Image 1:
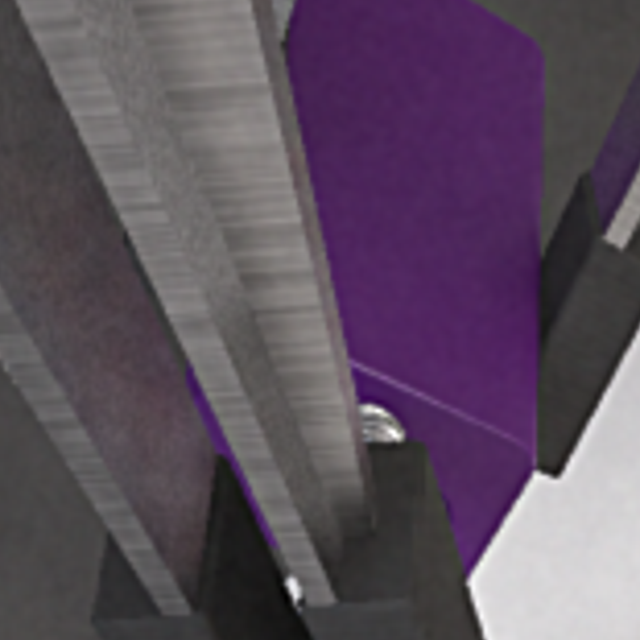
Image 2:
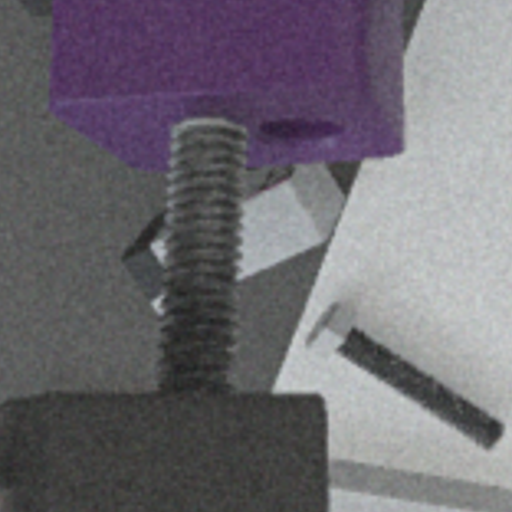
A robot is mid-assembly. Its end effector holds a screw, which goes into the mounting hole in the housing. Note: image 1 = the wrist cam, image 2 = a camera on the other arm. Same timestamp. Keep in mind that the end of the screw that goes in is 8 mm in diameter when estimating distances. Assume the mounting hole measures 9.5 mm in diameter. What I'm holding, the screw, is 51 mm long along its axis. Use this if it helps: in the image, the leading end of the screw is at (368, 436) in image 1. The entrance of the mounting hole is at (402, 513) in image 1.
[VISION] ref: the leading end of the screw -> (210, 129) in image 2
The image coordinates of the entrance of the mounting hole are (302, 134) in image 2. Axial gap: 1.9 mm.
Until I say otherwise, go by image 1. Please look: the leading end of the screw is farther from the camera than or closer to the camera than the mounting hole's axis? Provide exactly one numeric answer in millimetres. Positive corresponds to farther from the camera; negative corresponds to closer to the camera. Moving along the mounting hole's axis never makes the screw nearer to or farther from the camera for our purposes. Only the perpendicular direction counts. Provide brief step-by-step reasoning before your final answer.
Image 1: tip at (368, 436), mounting hole at (402, 513)
Image 2: tip at (210, 129), mounting hole at (302, 134)
Let g be the gap along the axis, d the offset away from image 1's camera, and s the offset to the right in image 1
s ≈ -4.2 mm
In image 1 it looks -6.8 mm out along the axis: 0.68 g + 0.73 d + 0.01 s = -6.8
In image 2 it looks -0.4 mm out along the axis: 0.95 g + 0.26 d - 0.16 s = -0.4
Solving: g = 1.9 mm, d = -11.0 mm
=> -11.0
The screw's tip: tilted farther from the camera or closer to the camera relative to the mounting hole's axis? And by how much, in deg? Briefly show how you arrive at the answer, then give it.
If it were straight, the screw would be seen about 41° from end-on
It's seen about 37° from end-on
Its tail end leans 41 - 37 = 4° closer to the camera, so its tip points farther from the camera
=> farther, 4°
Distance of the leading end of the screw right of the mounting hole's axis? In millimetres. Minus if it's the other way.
-4.2
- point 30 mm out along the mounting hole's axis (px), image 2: (303, 403)
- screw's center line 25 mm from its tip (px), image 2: (196, 368)
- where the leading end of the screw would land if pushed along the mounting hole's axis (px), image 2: (211, 112)
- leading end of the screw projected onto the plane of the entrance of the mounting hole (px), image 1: (369, 423)
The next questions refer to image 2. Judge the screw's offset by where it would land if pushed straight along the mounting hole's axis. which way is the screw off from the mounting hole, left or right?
left
